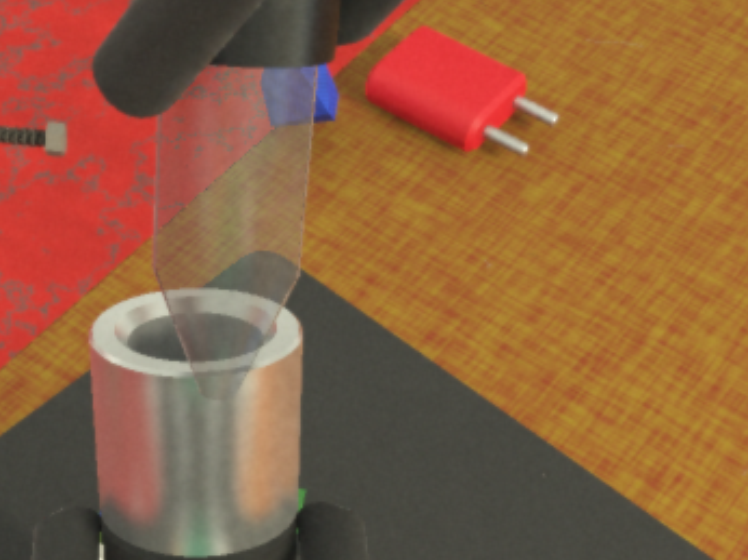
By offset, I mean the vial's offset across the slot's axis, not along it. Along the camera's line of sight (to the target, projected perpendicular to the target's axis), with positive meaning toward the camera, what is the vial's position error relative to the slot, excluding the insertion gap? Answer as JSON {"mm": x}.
{"mm": 16.0}

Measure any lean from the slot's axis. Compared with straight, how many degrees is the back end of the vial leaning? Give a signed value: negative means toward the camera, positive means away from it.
+4°

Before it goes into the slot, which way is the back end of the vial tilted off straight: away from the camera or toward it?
The back end is tilted 4° away from the camera.

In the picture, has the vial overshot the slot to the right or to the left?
It has overshot to the right.

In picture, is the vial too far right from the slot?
Yes

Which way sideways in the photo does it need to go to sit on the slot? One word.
left

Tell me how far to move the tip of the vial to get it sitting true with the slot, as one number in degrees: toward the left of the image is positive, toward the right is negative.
-4°

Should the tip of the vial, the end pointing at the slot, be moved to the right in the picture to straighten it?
Yes

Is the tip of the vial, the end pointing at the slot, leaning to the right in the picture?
No
